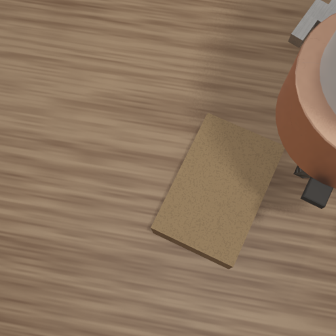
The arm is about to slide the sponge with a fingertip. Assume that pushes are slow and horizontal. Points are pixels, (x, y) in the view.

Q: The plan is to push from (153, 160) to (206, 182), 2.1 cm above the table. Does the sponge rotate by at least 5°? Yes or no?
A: No
